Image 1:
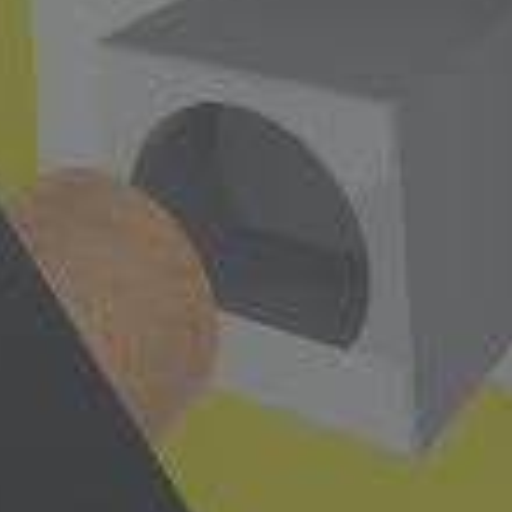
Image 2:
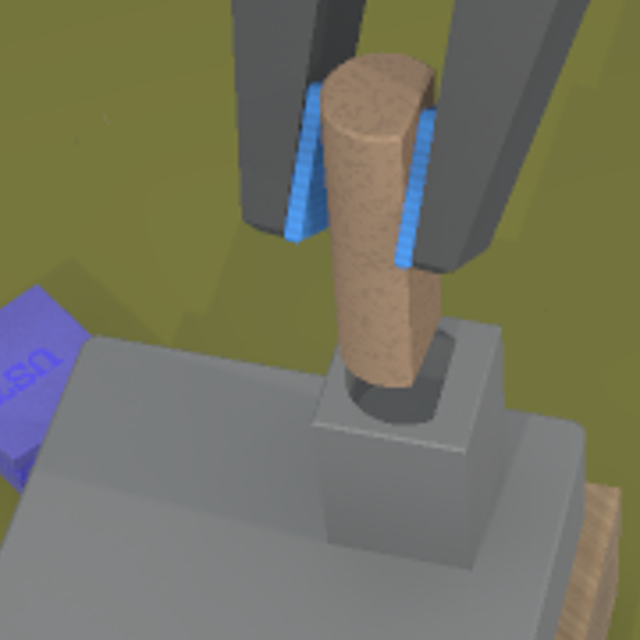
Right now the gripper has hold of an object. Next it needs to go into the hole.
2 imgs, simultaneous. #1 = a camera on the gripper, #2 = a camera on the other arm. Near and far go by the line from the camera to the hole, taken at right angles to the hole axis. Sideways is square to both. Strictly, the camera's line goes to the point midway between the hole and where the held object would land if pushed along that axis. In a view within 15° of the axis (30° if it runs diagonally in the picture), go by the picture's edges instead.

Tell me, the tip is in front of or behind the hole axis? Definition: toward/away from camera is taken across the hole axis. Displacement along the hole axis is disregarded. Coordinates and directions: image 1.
behind
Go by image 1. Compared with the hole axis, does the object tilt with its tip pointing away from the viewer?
yes
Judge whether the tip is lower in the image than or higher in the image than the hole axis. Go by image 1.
higher
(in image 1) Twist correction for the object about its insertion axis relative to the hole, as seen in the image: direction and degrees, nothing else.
counterclockwise 4°
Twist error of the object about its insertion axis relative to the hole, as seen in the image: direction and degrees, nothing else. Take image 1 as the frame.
clockwise 4°
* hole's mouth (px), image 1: (243,237)
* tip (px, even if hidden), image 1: (107,288)
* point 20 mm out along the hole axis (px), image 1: (68,374)
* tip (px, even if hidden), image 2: (396,345)
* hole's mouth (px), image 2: (407,373)
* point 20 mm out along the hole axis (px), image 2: (398,280)
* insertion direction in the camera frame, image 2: [-0.04, 0.56, 0.83]
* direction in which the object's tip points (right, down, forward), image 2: [-0.06, 0.62, 0.78]
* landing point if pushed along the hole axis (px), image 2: (400,393)
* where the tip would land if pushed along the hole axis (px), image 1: (196,223)
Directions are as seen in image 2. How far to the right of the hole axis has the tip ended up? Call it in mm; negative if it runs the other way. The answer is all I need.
-1.1
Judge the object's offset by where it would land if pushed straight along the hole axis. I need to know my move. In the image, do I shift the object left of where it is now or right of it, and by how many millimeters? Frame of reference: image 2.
Right of it, 1.1 mm
